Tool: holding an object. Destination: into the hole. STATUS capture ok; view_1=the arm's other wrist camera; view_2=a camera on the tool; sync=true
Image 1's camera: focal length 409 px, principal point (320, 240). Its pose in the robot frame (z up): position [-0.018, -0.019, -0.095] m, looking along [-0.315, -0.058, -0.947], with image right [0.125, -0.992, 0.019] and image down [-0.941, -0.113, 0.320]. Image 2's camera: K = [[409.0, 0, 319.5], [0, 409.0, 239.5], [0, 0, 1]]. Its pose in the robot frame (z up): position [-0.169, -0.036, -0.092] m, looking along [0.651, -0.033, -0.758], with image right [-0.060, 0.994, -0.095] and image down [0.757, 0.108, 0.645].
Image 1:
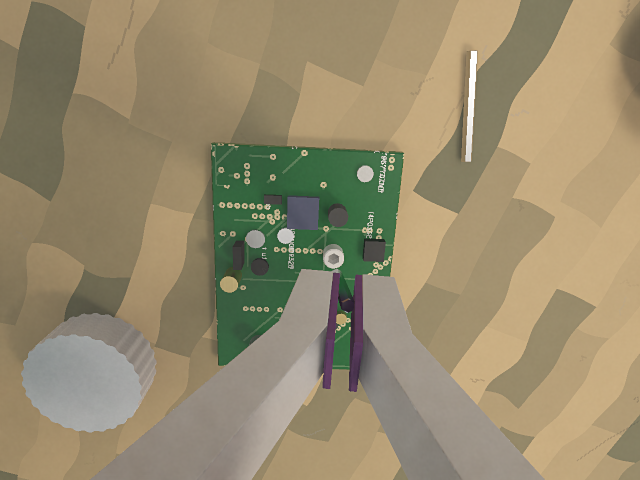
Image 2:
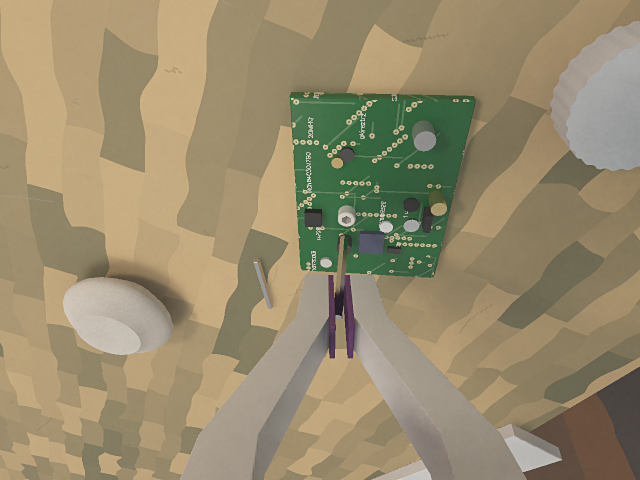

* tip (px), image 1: (336, 273)
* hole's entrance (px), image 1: (333, 259)
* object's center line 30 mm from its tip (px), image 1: (346, 301)
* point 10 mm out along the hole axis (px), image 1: (335, 270)
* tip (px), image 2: (344, 237)
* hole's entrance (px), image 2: (346, 220)
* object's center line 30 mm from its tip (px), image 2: (338, 306)
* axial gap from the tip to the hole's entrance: 11.7 mm
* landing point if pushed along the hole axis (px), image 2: (345, 219)
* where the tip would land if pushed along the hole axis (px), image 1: (334, 260)
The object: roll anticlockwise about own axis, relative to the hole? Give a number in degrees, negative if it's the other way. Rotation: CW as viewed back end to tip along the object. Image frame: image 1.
-0.7
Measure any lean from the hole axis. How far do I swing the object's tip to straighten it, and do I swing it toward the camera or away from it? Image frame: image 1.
10.7°, toward the camera
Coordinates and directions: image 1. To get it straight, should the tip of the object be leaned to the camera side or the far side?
Lean it 10.7° to the camera side.
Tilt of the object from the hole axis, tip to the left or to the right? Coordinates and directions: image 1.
left
